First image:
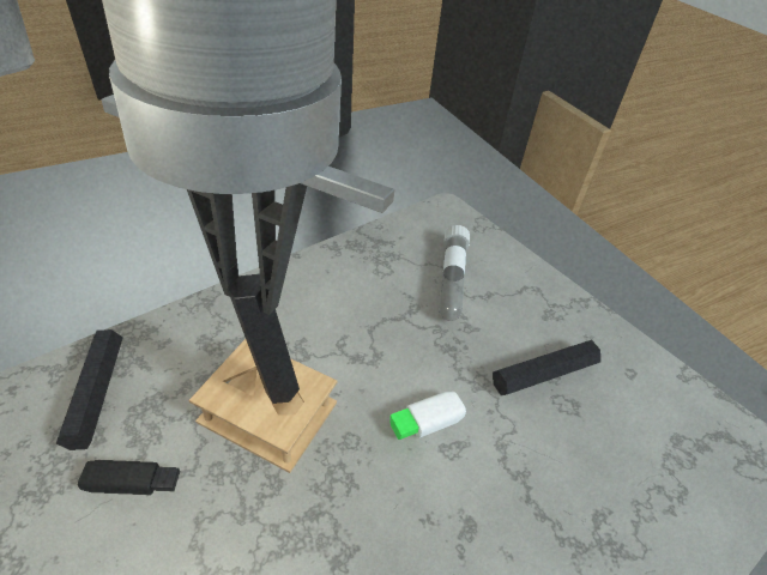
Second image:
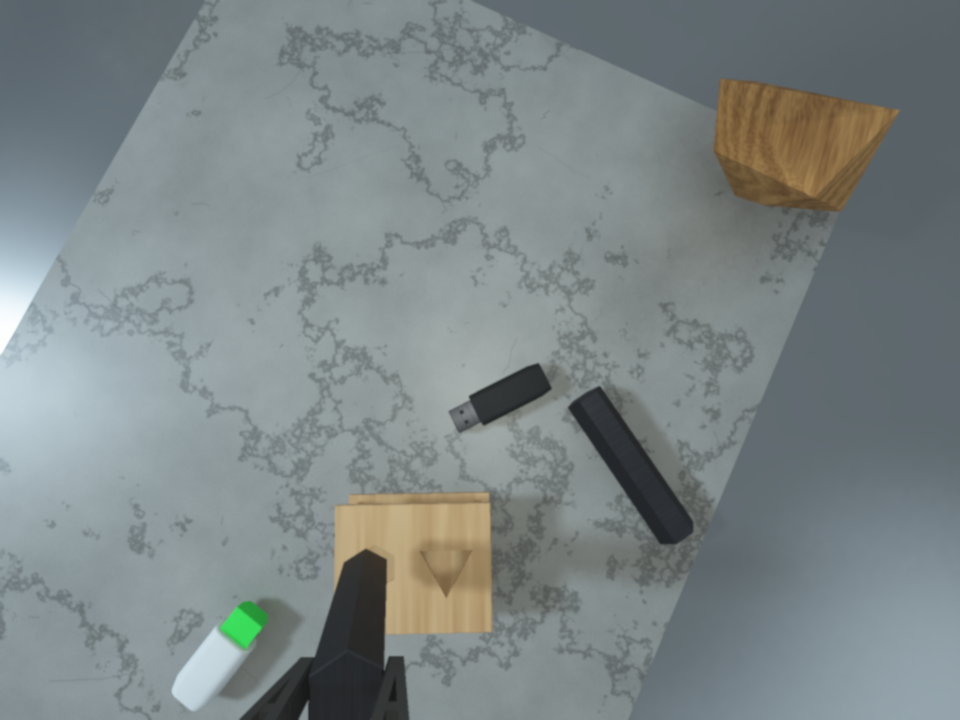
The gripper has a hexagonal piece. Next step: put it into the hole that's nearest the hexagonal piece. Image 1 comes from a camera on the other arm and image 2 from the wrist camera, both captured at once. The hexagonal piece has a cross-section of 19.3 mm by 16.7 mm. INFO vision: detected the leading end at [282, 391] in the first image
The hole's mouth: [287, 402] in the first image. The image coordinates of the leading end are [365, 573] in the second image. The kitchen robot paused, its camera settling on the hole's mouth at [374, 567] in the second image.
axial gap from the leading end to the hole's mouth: 16.1 mm
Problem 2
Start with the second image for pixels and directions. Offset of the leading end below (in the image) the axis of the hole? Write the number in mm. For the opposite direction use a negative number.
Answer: -3.6
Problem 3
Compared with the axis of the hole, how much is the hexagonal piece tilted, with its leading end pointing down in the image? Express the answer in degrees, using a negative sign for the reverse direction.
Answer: 0
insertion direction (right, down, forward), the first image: [-0.07, 0.71, 0.70]
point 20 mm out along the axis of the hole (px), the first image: [285, 382]
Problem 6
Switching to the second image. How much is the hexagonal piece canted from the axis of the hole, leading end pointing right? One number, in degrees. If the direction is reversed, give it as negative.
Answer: -10
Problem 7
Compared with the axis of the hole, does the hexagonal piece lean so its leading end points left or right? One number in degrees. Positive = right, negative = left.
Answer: -10
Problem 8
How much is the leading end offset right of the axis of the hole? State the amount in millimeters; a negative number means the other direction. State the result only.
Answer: -0.3
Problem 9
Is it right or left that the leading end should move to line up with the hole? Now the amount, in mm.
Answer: 0.3 mm right
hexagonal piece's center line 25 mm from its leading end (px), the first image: [272, 361]
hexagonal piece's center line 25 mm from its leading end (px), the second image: [361, 599]
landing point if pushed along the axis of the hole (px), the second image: [374, 559]
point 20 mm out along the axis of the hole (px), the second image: [363, 586]
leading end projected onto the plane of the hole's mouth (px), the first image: [284, 407]
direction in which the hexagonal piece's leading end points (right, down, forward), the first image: [0.09, 0.76, 0.65]
